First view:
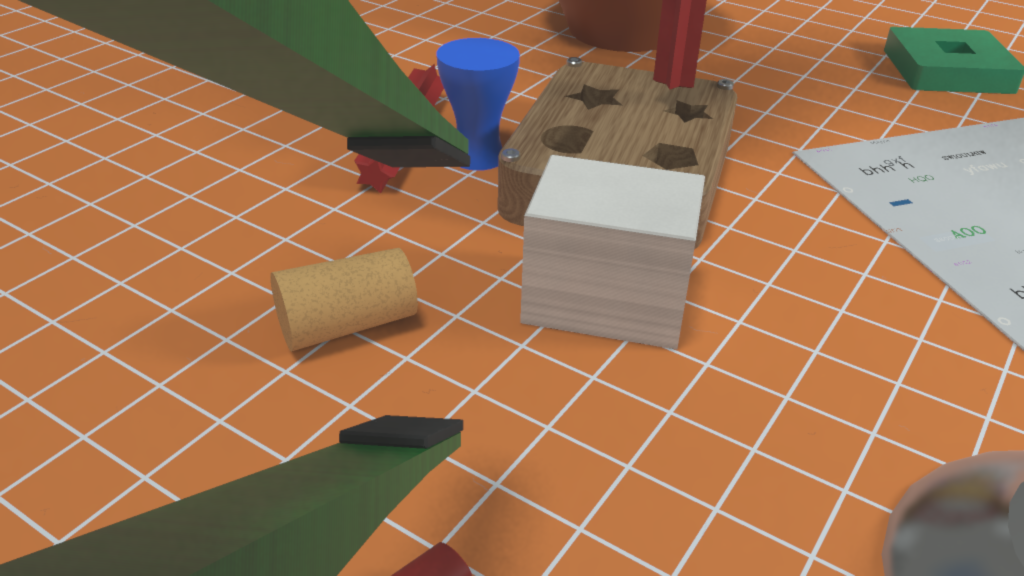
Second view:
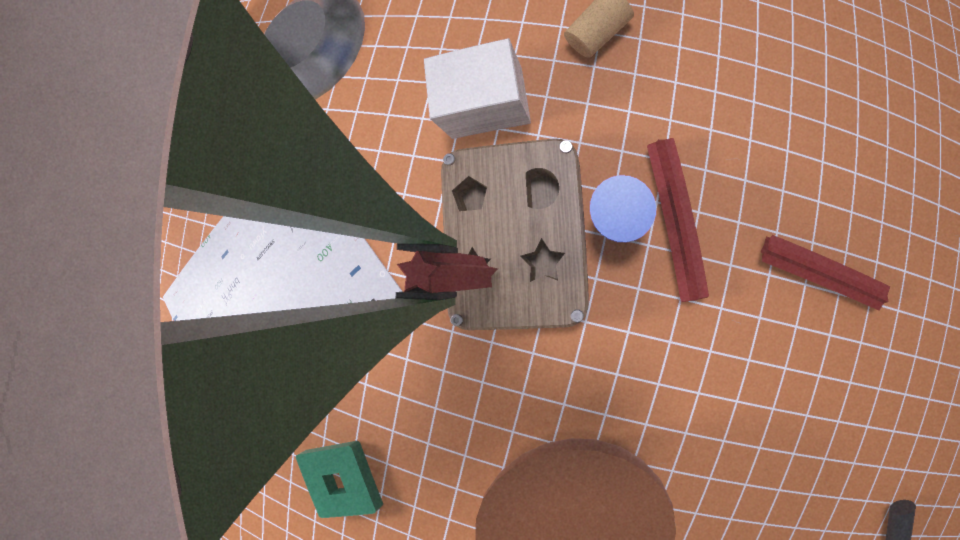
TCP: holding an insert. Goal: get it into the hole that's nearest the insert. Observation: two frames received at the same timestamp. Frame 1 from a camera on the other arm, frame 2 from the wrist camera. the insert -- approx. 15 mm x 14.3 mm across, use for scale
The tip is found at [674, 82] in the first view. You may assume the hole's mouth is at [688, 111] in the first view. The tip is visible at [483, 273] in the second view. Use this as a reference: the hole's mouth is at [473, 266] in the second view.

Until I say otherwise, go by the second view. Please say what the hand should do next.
Turn the insert 4 degrees anticlockwise, as seen from its tail end. Shift the insert 7.2 mm to the left and 3.7 mm toward the top of the picture. Then push it straight in.
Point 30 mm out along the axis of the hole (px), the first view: [700, 31]
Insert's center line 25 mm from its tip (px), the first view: [683, 15]
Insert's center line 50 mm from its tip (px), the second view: [450, 272]
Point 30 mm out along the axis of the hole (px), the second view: [454, 264]
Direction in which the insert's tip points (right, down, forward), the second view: [0.25, 0.01, 0.97]
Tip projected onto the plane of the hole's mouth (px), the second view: [487, 273]
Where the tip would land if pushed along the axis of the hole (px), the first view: [671, 103]
